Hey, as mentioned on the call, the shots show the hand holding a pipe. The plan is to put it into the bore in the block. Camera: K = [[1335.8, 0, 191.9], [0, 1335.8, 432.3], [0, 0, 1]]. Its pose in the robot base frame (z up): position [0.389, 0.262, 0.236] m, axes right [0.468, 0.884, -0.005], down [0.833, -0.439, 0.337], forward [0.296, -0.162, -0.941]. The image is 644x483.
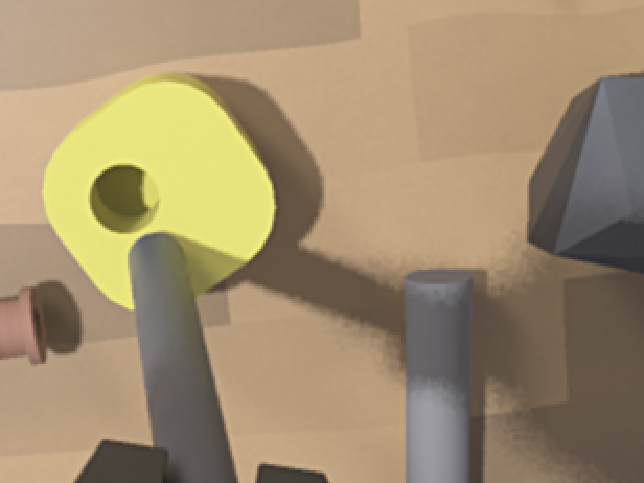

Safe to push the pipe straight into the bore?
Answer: No. Swing the pipe's rear end 6° to the left and 10° toward the top of the picture, pivoting on its tip. Move the pipe 5.2 mm to the left and 9.7 mm toward the top of the picture. Then guide it straight in.
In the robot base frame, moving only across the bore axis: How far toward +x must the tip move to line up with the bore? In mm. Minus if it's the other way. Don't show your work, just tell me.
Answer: -11.0
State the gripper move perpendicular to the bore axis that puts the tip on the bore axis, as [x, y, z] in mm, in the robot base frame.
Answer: [-11.0, 0.0, 0.0]
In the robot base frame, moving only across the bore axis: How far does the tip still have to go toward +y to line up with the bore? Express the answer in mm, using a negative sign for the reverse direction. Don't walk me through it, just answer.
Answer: 0.0
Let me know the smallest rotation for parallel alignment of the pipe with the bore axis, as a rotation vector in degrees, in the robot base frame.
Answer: [0, -12, 0]
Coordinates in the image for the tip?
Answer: [156, 259]
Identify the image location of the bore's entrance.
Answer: [124, 199]
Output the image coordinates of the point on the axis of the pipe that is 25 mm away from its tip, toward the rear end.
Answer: [168, 324]
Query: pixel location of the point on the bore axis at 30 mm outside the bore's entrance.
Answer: [113, 235]
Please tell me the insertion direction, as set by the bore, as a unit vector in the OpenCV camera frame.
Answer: [0.01, -0.34, 0.94]
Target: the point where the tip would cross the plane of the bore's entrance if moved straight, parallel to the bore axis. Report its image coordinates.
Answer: [156, 258]
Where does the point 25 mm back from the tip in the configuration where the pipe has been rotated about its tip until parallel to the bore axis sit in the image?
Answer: [151, 296]
